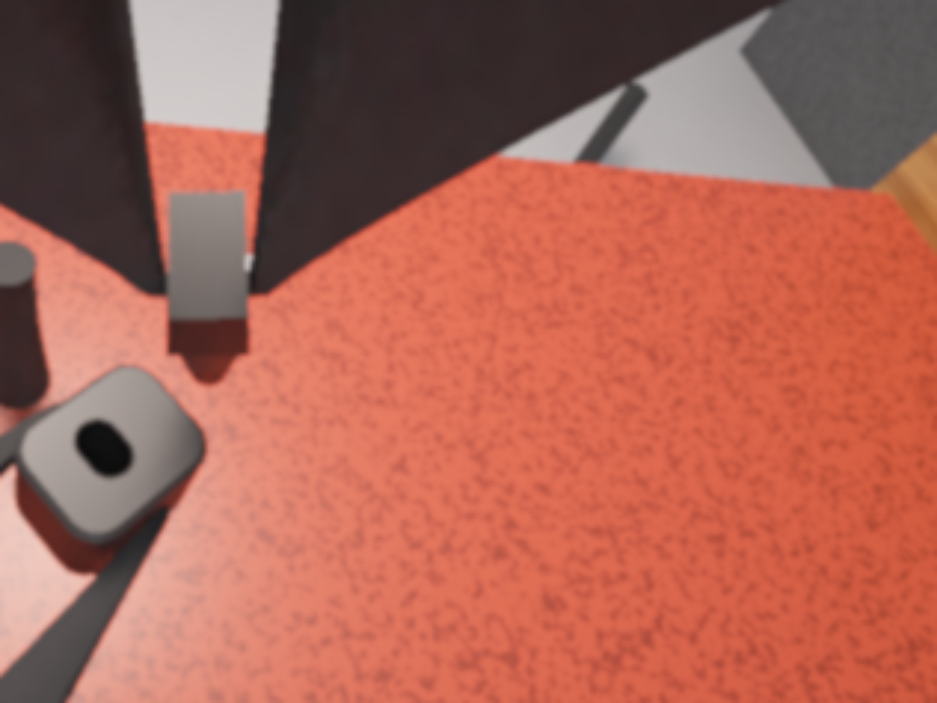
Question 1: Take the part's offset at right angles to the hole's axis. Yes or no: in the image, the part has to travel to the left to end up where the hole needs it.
Yes
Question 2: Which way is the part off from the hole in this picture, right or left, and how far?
Right, 13.5 mm
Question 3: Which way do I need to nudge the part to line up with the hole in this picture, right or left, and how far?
Left, 13.5 mm
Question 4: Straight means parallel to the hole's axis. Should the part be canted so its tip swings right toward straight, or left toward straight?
Left
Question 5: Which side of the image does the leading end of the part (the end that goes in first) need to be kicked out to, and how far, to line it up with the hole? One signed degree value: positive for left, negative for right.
7°
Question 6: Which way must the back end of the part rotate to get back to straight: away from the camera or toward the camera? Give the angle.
Away from the camera, 19°
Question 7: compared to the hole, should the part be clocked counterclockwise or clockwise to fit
counterclockwise
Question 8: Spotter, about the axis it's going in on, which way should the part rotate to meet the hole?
Counterclockwise
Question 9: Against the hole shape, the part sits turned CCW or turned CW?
CW
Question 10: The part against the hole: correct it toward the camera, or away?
toward the camera
